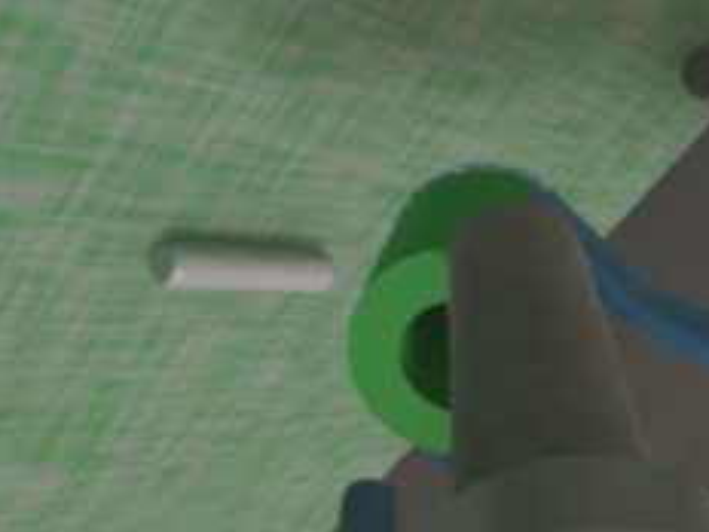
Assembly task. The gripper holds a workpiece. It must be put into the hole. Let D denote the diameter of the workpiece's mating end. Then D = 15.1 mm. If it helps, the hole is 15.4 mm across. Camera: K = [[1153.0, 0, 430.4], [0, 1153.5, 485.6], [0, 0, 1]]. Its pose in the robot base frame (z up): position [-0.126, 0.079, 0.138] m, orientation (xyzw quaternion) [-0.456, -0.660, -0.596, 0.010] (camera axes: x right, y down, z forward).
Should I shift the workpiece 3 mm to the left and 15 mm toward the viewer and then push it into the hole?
No. That move goes the wrong way. Swing the workpiece's tail end 7° to the left and 6° away from the viewer, pivoting on its tip. Shift the workpiece 3 mm to the left and 15 mm away from the viewer. Then guide it straight in.

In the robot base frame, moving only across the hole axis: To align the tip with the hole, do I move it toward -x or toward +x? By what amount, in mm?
+x, 15 mm

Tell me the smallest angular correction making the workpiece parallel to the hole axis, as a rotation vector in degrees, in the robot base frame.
[4, 5, 7]

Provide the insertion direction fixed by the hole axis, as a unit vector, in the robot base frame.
[0.00, 0.81, -0.59]

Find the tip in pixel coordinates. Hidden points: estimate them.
(515, 265)

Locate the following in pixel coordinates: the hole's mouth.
(461, 358)

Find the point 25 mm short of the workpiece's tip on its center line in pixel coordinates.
(531, 358)

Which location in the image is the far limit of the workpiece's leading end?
(500, 327)

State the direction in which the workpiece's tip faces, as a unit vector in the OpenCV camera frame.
[0.01, -0.51, 0.86]

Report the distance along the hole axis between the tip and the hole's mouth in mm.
4 mm

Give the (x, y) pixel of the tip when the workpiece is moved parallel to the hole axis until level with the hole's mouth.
(518, 251)
